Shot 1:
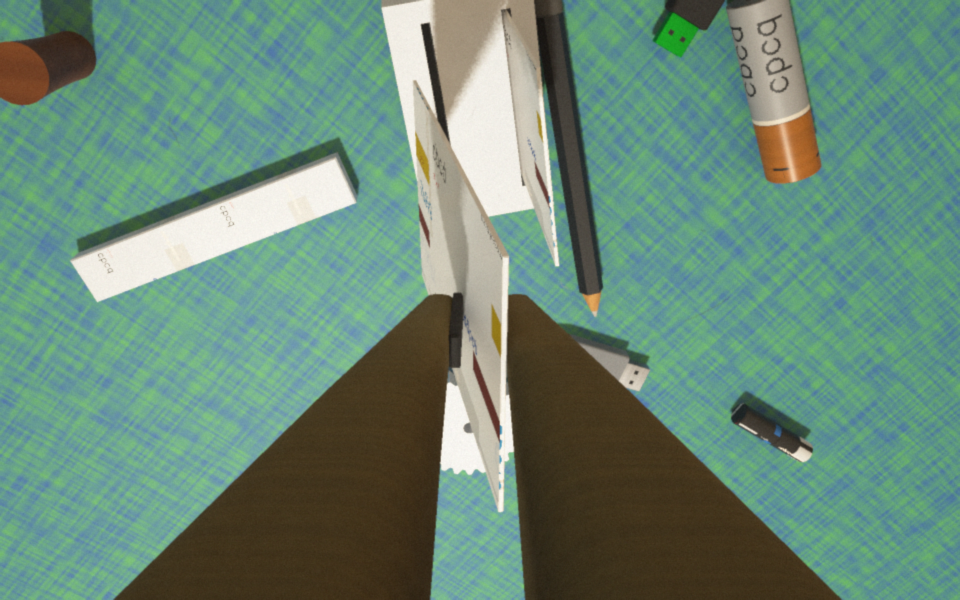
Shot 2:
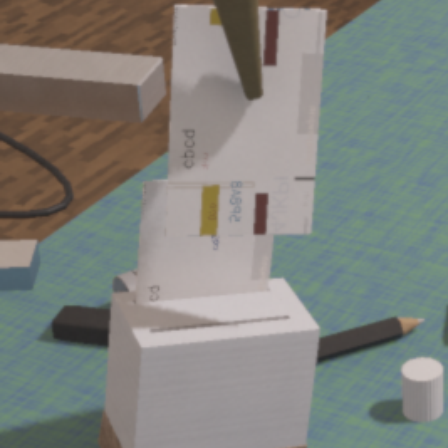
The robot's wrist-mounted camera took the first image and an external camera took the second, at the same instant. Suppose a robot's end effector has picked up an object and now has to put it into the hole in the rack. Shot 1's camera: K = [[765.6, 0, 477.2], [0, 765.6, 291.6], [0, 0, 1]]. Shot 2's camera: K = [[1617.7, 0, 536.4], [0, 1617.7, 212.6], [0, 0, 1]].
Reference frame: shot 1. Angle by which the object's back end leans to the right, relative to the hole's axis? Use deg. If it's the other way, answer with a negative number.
7

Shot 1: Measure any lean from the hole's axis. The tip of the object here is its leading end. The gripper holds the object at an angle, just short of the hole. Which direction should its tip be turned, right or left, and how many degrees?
Right, 7 degrees

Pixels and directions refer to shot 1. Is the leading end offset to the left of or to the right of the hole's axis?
Left

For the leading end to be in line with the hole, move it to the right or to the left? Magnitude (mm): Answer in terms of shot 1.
Right, 8.9 mm

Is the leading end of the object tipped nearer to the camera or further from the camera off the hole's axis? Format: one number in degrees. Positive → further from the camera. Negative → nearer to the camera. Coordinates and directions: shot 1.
0

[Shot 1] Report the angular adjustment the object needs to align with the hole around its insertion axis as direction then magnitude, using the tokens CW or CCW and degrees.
CCW 8

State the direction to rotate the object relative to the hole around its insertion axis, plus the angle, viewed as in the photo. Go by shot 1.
counterclockwise, 8°
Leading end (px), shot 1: [419, 184]
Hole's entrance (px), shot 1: [441, 116]
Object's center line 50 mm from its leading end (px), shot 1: [458, 285]
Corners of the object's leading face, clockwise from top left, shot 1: [412, 85], [416, 85], [425, 269], [421, 270]
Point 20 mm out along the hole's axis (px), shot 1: [446, 142]
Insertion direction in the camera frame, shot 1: [-0.11, -0.55, 0.83]
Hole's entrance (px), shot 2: [221, 324]
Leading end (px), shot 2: [239, 235]
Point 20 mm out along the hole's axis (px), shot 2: [225, 278]
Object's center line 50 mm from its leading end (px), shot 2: [246, 105]
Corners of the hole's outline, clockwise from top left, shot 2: [148, 329], [288, 315], [290, 318], [150, 333]
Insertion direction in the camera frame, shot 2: [-0.16, 0.90, 0.41]
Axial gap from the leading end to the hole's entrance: 43.0 mm
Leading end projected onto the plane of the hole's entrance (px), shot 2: [229, 335]
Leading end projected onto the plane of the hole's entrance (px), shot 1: [412, 123]

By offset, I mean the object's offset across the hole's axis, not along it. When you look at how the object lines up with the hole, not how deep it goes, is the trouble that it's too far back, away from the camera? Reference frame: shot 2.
No

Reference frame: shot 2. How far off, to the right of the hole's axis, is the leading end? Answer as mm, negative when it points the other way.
3.6

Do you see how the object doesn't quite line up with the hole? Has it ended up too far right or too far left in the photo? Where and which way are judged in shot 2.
It's ended up too far right.
